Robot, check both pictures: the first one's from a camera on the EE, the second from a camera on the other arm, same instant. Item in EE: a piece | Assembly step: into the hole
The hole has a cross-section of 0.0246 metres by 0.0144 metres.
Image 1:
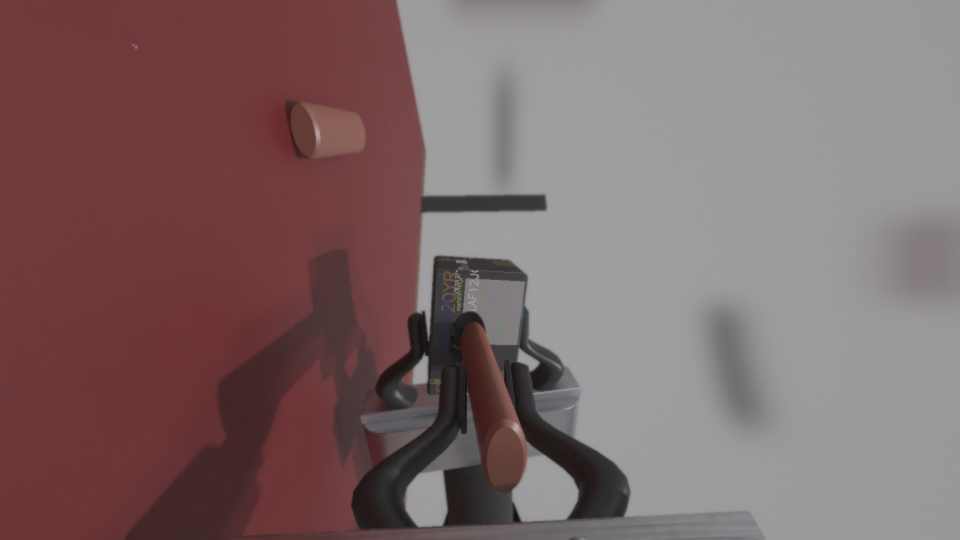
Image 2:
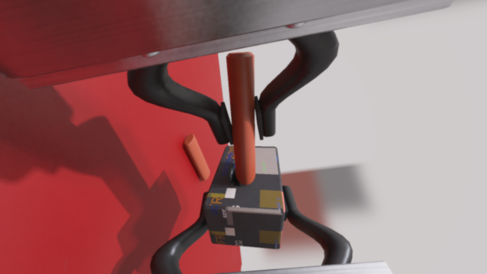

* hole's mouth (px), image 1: (467, 339)
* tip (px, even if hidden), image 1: (473, 344)
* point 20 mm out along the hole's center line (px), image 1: (472, 363)
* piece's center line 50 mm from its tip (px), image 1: (496, 425)
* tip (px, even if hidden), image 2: (245, 173)
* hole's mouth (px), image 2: (240, 170)
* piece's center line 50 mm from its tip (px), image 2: (241, 84)
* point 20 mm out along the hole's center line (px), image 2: (239, 141)
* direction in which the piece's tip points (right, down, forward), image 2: [0.04, 0.87, 0.49]
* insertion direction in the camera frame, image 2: [0.04, 0.87, 0.49]
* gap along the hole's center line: 0 mm
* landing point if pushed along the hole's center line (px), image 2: (245, 173)
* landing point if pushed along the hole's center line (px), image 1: (473, 344)

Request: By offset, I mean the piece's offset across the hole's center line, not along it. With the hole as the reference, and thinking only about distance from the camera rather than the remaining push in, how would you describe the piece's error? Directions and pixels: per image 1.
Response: Further from the camera than the target

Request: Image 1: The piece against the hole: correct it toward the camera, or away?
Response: toward the camera

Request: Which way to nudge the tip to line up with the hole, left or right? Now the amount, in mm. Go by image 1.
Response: left, 2 mm

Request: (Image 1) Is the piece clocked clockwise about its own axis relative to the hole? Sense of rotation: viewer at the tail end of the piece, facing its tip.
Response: no

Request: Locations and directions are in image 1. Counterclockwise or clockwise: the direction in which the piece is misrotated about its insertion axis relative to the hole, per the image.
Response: counterclockwise

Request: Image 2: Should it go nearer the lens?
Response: No

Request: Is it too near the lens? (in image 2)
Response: Yes
